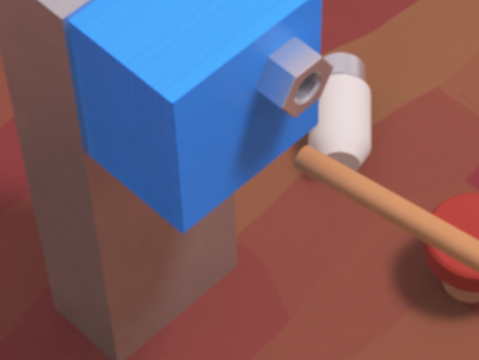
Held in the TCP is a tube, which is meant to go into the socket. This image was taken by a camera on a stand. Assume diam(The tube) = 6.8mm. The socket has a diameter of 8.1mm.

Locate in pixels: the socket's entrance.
[308, 88]

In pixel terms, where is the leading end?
[302, 157]

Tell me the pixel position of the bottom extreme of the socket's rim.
[298, 101]

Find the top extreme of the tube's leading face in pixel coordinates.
[309, 145]

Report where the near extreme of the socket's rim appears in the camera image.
[303, 83]

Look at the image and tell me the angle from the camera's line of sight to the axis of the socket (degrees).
64°

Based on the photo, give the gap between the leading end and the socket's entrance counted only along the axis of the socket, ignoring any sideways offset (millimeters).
0.6 mm

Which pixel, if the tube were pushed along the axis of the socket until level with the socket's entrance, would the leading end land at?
[301, 155]

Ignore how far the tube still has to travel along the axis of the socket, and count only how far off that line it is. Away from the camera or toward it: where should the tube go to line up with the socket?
Toward it

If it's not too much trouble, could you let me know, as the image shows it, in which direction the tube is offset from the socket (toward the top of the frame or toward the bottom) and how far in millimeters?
Toward the bottom of the frame, 14.7 mm

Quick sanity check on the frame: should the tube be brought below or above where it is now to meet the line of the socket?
Above

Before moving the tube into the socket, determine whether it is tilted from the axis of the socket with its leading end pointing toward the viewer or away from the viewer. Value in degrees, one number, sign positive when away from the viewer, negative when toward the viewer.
3

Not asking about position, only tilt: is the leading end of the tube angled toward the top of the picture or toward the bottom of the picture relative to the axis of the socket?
down
